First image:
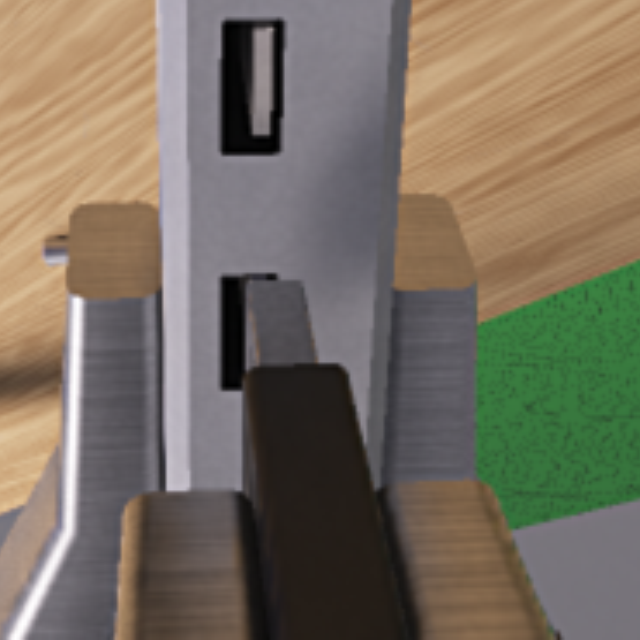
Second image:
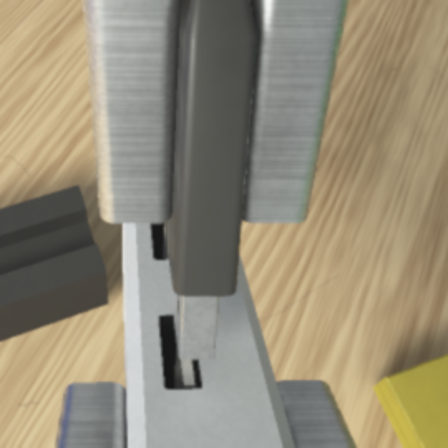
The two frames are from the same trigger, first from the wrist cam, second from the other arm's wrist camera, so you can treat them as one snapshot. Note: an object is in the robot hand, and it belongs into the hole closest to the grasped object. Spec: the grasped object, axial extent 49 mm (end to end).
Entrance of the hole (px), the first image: x=248, y=333
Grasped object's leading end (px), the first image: x=272, y=338
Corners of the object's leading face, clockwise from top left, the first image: x=245, y=279, x=302, y=277, x=299, y=395, x=244, y=397
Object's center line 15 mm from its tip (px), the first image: x=298, y=494
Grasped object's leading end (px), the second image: x=191, y=325
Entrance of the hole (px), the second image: x=178, y=349
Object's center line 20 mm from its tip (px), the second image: x=198, y=195
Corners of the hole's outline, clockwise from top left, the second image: x=157, y=314, x=191, y=314, x=203, y=389, x=164, y=389
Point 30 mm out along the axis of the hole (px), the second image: x=187, y=150
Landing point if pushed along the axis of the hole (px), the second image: x=190, y=339
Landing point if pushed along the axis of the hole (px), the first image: x=269, y=316
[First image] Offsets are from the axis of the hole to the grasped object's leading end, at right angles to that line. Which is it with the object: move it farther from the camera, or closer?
Move it farther from the camera, 1 mm.
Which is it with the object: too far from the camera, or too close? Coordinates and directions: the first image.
Too close to the camera, 1 mm.
